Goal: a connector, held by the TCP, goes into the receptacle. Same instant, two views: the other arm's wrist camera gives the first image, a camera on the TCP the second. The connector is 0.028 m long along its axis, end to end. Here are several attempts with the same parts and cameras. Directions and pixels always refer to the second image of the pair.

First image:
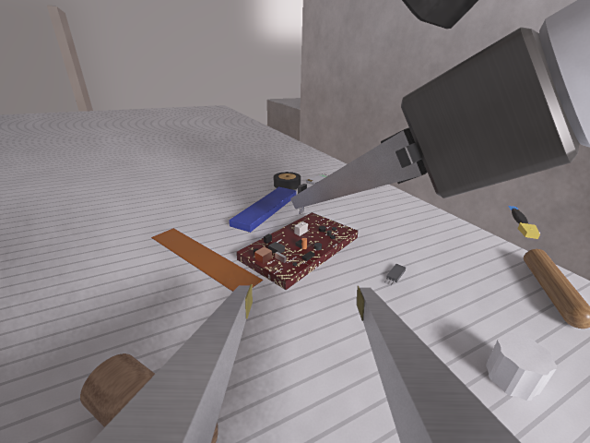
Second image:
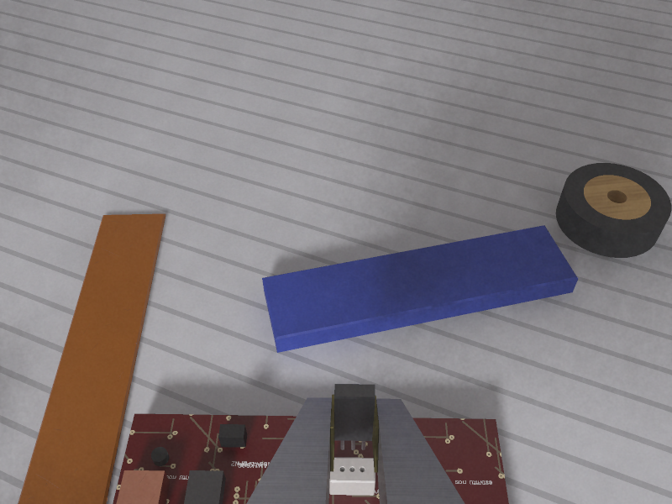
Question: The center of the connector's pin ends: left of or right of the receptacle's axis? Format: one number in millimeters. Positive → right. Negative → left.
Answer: 0.0
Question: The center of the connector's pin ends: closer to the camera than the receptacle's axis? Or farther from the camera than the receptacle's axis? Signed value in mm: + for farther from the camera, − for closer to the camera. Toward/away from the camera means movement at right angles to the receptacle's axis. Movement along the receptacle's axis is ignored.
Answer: 0.0
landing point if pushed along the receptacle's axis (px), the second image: (352, 469)
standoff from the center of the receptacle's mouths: 12.1 mm

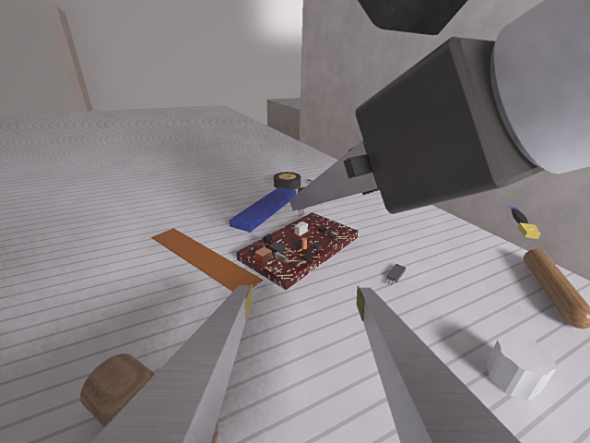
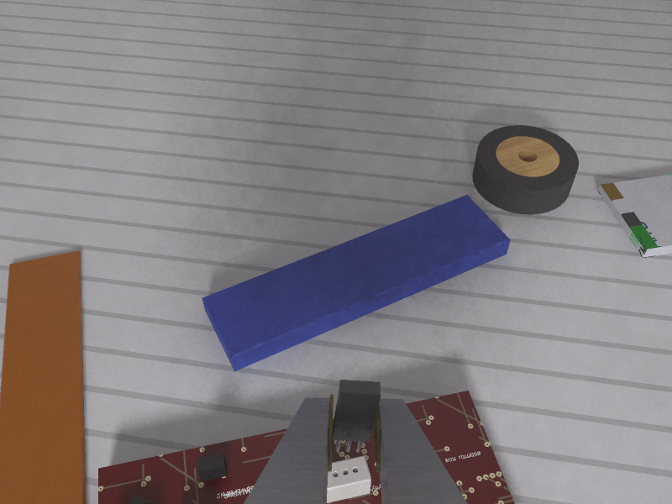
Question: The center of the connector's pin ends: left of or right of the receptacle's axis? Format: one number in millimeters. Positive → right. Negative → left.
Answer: +0.5
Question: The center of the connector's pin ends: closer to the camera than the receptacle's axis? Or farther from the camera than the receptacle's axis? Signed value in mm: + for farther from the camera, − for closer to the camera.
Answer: +2.0
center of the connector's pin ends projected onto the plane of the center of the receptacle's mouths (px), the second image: (347, 464)
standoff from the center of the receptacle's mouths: 8.1 mm

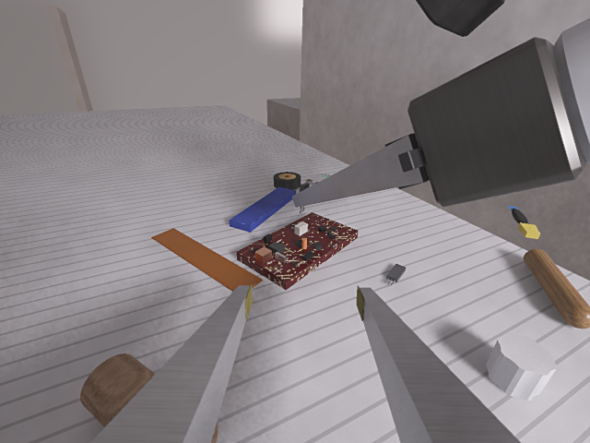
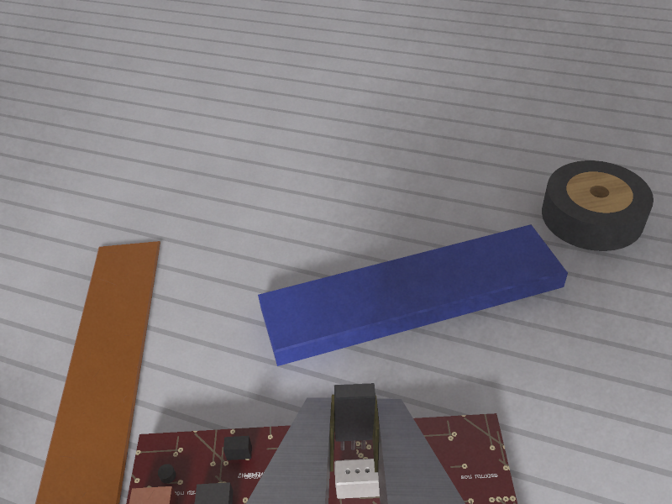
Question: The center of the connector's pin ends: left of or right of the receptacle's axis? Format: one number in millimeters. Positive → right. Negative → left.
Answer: -0.7
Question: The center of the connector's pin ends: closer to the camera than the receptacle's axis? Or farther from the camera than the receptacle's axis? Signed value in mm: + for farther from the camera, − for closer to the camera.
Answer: -0.9
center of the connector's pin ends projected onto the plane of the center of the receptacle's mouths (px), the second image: (354, 474)
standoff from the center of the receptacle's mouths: 13.7 mm

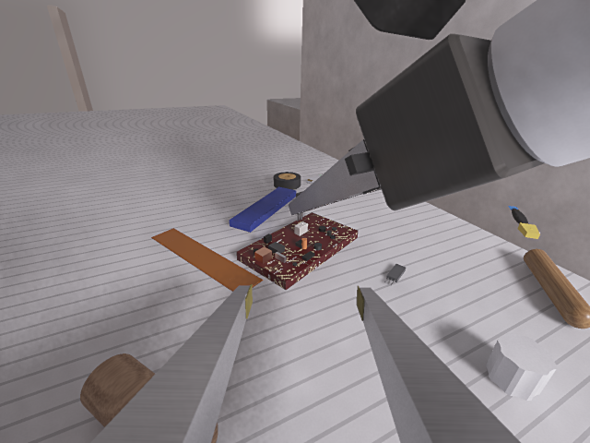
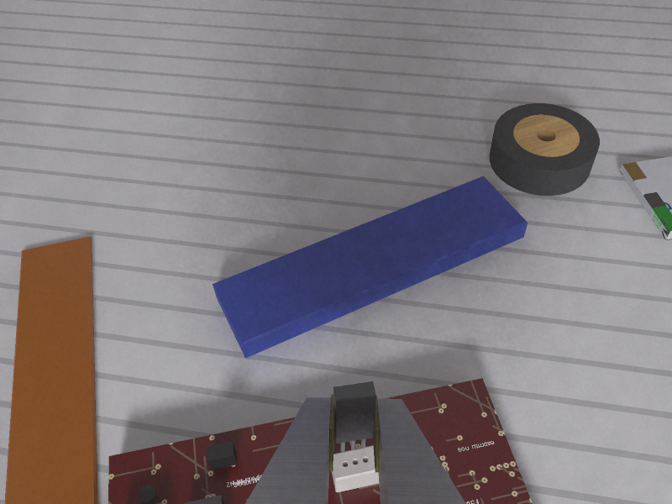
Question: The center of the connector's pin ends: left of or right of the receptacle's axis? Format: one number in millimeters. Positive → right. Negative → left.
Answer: -0.5
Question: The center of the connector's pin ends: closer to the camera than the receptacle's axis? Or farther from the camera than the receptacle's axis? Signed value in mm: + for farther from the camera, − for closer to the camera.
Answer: +1.8
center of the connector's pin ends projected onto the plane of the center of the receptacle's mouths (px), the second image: (353, 454)
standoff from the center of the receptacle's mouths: 3.9 mm

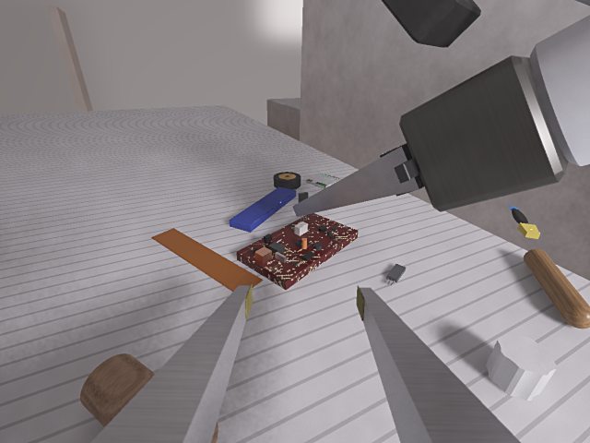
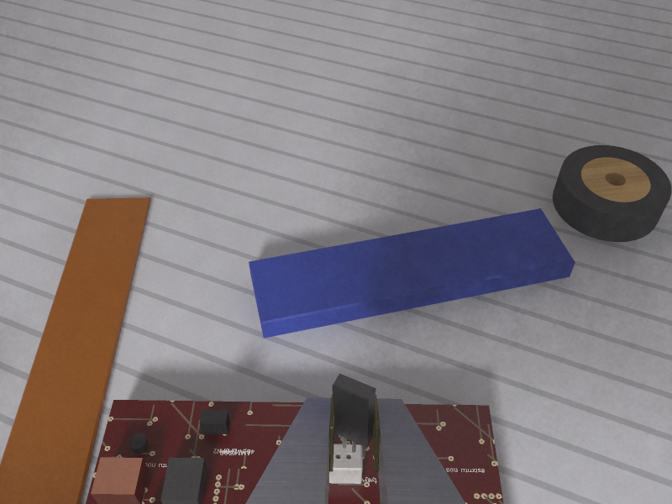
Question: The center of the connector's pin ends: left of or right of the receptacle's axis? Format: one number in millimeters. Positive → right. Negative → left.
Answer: +3.8
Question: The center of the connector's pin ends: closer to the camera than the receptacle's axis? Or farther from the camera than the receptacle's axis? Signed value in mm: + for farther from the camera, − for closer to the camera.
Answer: 0.0
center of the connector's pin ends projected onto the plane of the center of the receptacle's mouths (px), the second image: (353, 456)
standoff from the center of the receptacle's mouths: 3.2 mm
